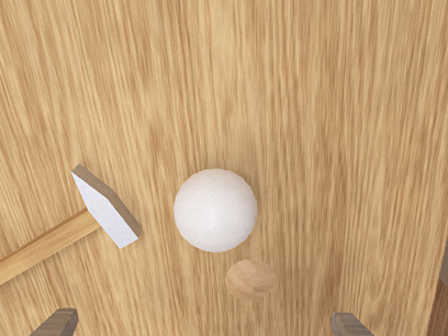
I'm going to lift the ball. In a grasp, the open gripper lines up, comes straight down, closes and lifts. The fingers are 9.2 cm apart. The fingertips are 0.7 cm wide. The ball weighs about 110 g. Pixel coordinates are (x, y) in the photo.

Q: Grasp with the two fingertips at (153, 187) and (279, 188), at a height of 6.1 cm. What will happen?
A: The fingers miss it, and close on air.
